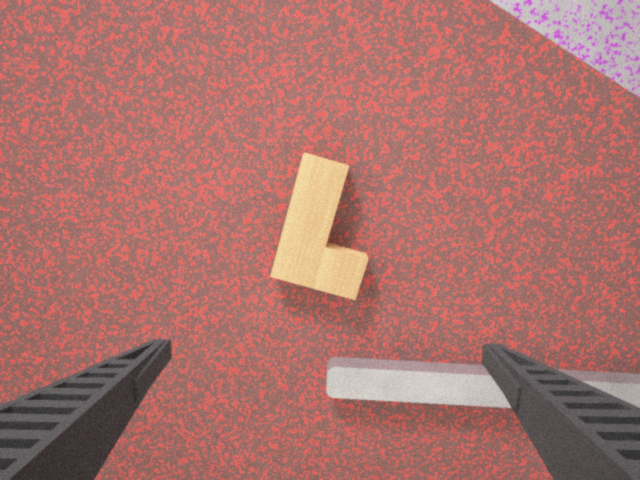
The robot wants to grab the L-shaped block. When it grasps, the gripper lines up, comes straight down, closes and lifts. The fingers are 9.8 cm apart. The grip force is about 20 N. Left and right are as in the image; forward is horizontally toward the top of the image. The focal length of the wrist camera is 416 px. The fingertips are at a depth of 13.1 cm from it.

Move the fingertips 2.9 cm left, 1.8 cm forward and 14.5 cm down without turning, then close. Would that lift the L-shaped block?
Yes.

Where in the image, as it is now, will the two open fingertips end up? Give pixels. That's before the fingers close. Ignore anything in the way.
(206, 216) and (357, 217)

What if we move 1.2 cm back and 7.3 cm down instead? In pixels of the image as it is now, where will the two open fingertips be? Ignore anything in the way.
(227, 300) and (425, 303)

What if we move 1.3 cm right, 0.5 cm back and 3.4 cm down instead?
(237, 319) and (484, 322)

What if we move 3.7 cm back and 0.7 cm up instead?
(173, 463) and (479, 469)

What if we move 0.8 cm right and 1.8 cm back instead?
(201, 399) and (502, 404)
